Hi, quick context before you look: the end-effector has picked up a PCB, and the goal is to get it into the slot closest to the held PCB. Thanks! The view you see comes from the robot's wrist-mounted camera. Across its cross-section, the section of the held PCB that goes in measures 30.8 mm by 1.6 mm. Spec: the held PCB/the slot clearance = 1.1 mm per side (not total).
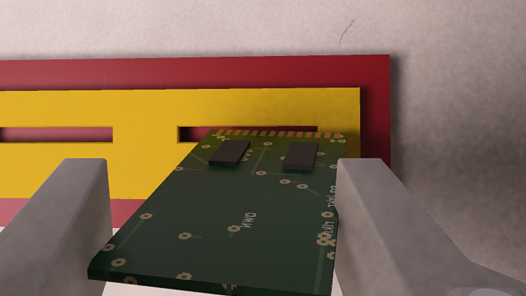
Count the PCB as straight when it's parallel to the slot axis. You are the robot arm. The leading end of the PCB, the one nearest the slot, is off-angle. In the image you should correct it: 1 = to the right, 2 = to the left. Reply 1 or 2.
2
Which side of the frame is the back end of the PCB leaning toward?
Left
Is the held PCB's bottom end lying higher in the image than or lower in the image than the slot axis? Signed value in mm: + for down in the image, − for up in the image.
0
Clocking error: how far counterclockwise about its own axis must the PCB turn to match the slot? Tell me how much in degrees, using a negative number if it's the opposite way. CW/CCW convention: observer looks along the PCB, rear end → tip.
0
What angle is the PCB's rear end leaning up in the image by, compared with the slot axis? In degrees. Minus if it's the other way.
-16
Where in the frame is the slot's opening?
[247, 134]
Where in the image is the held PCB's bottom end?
[276, 134]
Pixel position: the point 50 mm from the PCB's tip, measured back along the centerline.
[217, 249]
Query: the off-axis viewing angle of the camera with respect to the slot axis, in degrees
3°
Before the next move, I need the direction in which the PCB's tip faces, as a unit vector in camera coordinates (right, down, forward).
[0.26, -0.27, 0.93]
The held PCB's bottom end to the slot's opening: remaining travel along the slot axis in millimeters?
Unclear when looking along the axis: probably 0 to 13 mm. A look from the side would settle it.
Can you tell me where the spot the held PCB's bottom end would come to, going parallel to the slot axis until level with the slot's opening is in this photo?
[276, 133]
